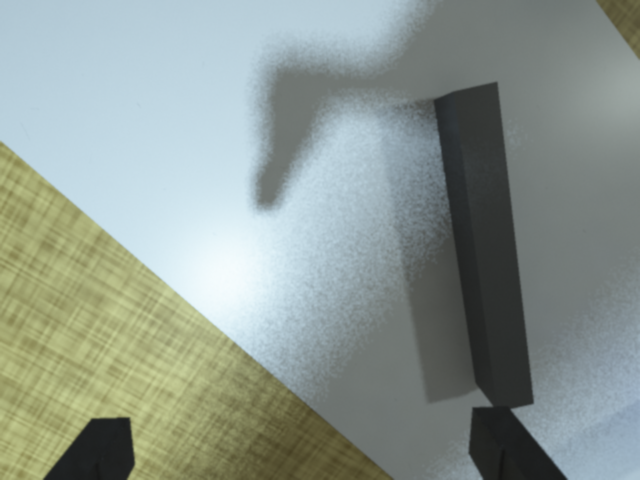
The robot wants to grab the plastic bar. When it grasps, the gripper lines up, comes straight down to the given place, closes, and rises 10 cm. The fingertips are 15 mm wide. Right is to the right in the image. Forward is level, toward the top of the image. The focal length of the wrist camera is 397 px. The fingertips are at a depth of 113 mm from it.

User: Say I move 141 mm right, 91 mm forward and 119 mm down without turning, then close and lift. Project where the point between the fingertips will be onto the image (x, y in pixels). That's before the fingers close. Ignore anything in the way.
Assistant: (559, 130)

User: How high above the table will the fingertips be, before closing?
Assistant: 18 mm

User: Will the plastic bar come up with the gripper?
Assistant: No

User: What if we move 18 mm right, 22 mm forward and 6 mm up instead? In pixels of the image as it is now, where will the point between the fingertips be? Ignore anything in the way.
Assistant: (372, 376)

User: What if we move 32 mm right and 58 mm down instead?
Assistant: (377, 340)

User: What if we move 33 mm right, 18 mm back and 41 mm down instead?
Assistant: (387, 400)

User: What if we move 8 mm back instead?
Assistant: (304, 460)

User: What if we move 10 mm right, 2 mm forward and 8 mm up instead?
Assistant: (342, 449)

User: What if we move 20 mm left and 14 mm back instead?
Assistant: (236, 479)
